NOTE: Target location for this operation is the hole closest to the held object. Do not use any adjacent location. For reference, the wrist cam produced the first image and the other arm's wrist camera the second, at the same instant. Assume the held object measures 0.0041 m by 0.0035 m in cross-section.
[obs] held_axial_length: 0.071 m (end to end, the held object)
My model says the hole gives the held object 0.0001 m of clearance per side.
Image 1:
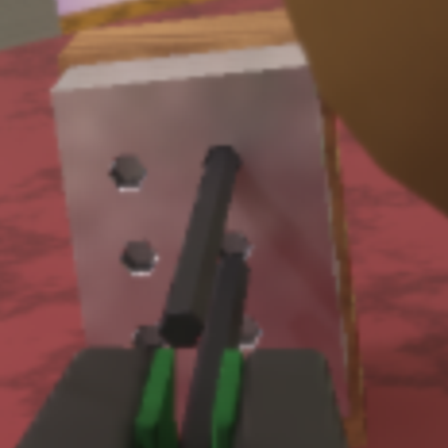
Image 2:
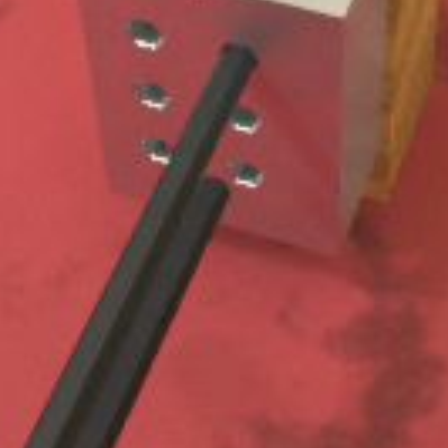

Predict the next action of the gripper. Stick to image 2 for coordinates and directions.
Twist the held object 6.3 degrees counterclockwise, as seen from its back end. Then slide it straight in.

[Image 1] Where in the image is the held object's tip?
[232, 268]

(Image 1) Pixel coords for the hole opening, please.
[232, 248]

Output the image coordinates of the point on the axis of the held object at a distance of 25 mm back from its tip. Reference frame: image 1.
[221, 334]

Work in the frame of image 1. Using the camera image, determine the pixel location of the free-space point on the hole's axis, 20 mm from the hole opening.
[223, 296]

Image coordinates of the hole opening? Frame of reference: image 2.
[242, 118]

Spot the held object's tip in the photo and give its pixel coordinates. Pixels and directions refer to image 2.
[215, 184]

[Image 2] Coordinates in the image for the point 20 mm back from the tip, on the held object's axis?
[145, 334]

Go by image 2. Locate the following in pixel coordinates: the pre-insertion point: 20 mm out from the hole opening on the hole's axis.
[176, 256]

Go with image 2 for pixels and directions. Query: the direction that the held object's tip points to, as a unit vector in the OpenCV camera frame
[0.34, -0.70, 0.63]

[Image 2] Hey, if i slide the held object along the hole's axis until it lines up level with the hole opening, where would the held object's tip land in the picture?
[246, 118]

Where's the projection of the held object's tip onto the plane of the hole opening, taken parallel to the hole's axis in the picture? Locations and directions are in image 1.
[236, 246]
